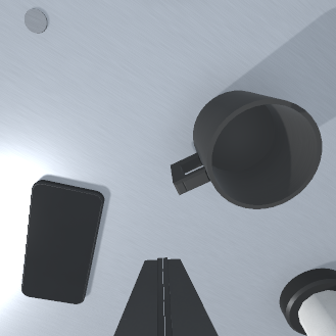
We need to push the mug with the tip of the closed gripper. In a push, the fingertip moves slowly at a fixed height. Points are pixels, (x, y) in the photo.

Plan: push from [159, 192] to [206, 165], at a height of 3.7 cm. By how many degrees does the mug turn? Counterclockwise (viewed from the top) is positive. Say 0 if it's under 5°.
0
